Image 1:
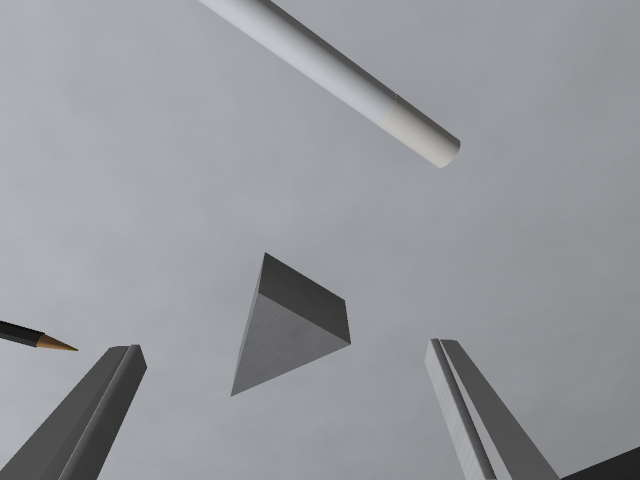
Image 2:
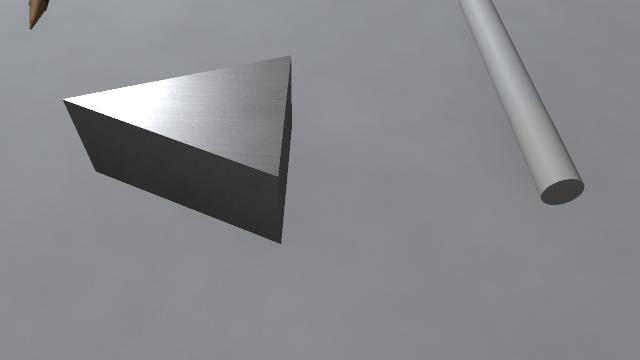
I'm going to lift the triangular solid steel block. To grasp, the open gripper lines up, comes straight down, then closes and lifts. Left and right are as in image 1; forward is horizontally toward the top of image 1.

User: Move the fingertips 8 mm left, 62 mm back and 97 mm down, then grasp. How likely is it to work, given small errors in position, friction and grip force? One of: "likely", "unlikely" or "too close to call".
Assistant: unlikely
